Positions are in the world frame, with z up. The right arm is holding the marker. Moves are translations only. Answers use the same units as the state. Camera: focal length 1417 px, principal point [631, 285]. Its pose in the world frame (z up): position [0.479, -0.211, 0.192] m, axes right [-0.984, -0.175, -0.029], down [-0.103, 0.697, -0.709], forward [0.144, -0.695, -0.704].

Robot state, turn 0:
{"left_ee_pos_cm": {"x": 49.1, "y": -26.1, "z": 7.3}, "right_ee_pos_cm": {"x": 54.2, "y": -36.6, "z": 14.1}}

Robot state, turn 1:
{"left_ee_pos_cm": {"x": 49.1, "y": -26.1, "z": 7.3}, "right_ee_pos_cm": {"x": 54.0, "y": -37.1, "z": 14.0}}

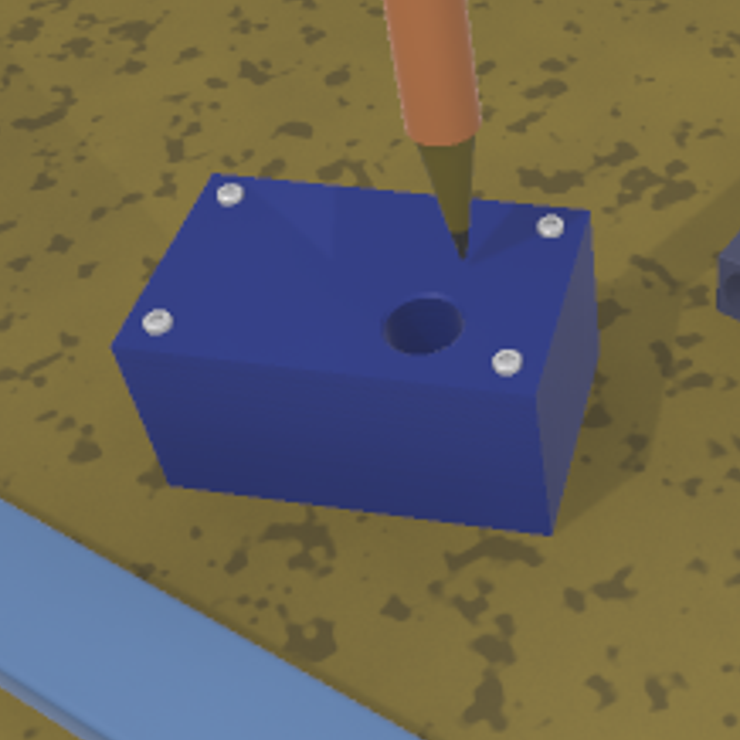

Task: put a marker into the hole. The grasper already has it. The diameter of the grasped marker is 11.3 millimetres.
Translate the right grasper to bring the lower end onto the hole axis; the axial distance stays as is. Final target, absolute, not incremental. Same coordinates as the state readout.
{"x": 54.3, "y": -35.8, "z": 14.0}
